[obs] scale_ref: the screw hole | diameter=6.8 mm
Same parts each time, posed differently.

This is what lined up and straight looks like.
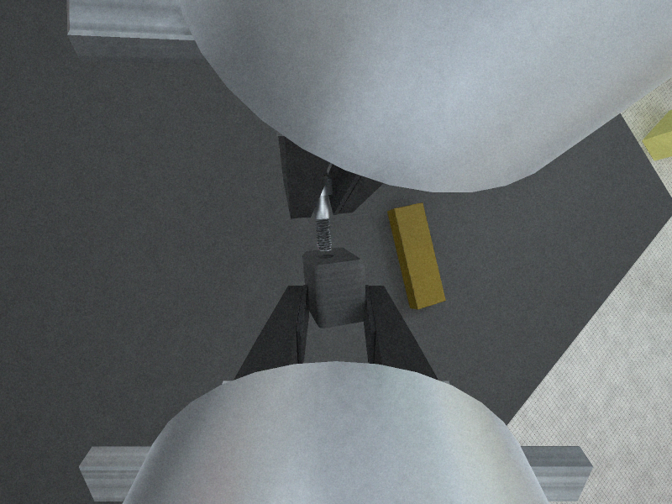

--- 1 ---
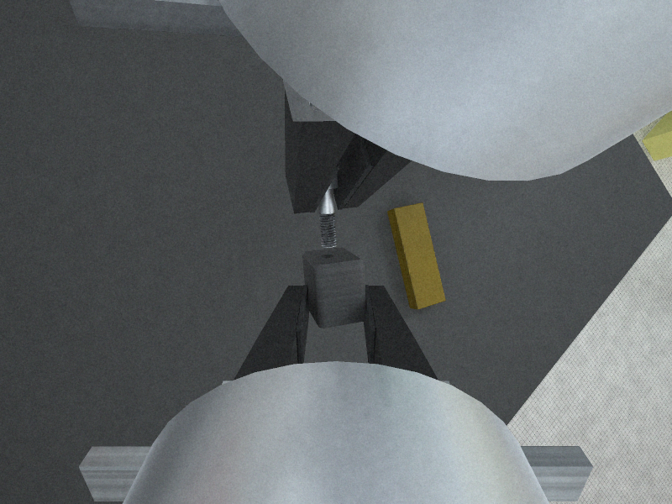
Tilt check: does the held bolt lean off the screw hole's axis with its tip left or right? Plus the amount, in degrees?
0 degrees
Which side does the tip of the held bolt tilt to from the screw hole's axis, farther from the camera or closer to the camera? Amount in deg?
1 degree farther
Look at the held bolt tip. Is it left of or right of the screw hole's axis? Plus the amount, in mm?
2 mm right
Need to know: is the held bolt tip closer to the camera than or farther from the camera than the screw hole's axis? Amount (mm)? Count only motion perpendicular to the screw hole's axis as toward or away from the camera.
6 mm closer
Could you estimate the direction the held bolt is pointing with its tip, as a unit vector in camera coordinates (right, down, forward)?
[0.06, 0.97, 0.24]
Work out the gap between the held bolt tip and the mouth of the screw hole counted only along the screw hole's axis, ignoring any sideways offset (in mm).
5
